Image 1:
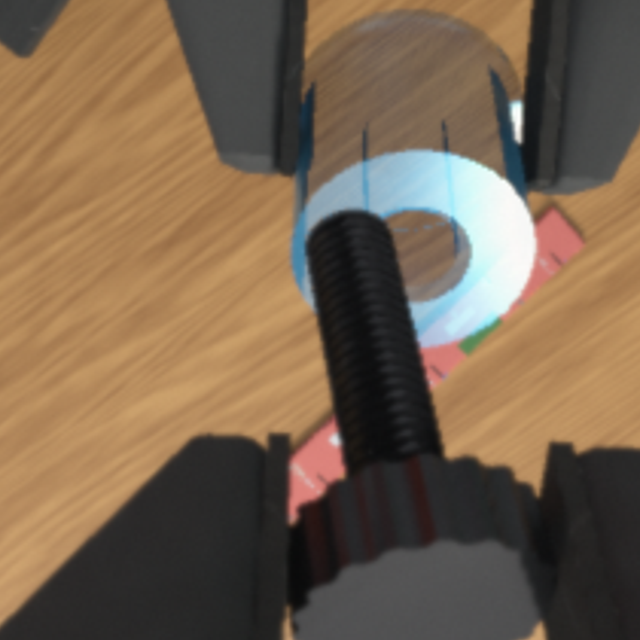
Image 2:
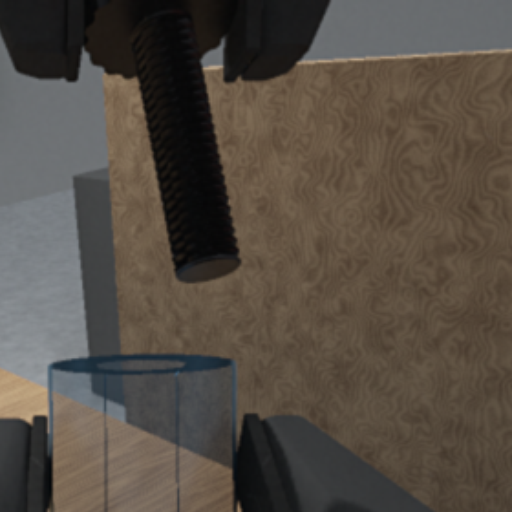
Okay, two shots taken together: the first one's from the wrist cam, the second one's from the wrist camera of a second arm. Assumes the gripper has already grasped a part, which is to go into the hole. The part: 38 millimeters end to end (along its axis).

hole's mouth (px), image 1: [412, 256]
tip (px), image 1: [347, 240]
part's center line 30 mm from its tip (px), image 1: [407, 523]
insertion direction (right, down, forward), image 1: [0.03, -0.73, 0.68]
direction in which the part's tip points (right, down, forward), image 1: [-0.12, -0.80, 0.58]
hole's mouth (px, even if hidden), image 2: [140, 365]
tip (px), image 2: [208, 271]
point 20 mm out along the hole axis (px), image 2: [139, 210]
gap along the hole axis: 9.9 mm
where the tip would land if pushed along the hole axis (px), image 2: [209, 356]
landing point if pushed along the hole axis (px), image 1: [347, 176]
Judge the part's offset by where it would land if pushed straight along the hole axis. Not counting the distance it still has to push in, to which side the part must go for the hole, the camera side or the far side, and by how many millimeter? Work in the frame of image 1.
To the far side, 9.6 mm.
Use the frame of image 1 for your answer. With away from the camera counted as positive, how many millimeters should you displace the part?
9.6 mm
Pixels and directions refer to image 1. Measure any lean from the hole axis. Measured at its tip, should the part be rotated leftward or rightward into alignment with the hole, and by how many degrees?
Rightward, 8.0°
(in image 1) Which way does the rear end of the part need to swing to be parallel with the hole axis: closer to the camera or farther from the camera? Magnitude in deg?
closer, 7.7°
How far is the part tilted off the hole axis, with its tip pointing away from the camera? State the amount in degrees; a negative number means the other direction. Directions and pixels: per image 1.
-7.7
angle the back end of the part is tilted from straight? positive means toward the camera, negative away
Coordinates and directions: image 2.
-5.2°
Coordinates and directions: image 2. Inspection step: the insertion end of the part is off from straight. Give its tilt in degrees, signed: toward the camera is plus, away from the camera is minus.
5.2°
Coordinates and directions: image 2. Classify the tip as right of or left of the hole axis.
right
